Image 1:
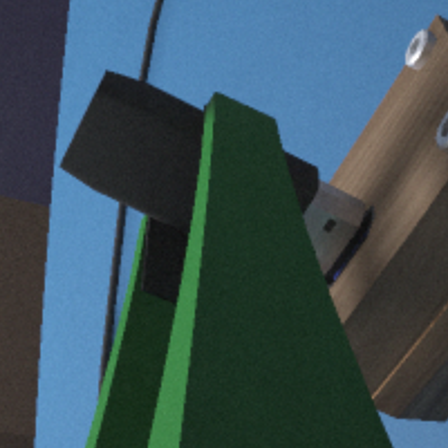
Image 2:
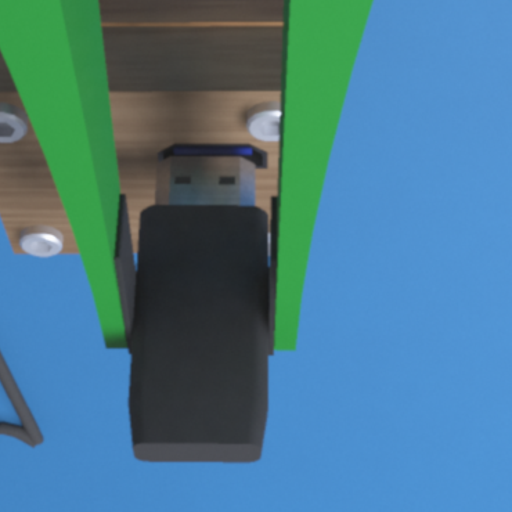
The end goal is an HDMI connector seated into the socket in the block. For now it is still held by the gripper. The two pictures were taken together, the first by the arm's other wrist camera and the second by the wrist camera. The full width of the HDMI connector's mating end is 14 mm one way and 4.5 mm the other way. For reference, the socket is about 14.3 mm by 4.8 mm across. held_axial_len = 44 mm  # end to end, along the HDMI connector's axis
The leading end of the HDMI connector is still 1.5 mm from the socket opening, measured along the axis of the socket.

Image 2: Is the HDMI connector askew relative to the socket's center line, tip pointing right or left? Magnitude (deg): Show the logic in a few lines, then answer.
Tip at (206, 164)
30 mm back along its center line: (200, 353)
If it were straight, that would be at (200, 353)
The difference has a component of 0.0 px left
At about 7.66 px/mm, that's 0.0 / 7.66 = 0.0 mm
Its tail end leans asin(0.0 / 30) = 0° that way
Answer: 0 degrees
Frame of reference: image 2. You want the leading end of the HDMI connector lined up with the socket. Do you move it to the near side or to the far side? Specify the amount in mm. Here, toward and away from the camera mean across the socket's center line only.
0.0 mm
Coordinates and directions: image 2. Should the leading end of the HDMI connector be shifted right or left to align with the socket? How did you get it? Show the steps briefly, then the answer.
Tip at (206, 164), socket at (212, 156)
Gap along the axis ≈ 1.5 mm
Pushed straight in, it lands at (206, 155)
Its miss has a component of 6.3 px left
Scale that way ≈ 6.99 px/mm
Offset = 6.3 / 6.99 = 0.9 mm
Answer: right
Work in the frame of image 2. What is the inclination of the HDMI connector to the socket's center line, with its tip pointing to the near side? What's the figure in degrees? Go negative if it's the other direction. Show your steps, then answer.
If it were straight, the HDMI connector would be seen about 55° from end-on
It's seen about 55° from end-on
Its tail end leans 55 - 55 = 0°
Answer: 0
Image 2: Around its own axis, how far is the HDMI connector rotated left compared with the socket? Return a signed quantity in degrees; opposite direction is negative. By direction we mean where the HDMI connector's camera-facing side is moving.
-1
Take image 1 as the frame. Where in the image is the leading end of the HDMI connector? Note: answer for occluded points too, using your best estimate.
(342, 243)
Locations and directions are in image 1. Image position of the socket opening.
(347, 251)
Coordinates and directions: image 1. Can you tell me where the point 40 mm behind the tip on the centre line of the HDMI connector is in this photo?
(105, 130)
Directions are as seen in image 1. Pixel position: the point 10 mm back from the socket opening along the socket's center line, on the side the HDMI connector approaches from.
(291, 225)
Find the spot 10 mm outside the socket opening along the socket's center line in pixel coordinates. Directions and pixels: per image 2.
(211, 215)
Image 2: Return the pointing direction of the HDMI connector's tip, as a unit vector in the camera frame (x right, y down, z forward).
[0.01, -0.88, 0.48]
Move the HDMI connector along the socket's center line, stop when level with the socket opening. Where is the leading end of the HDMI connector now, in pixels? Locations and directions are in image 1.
(350, 247)
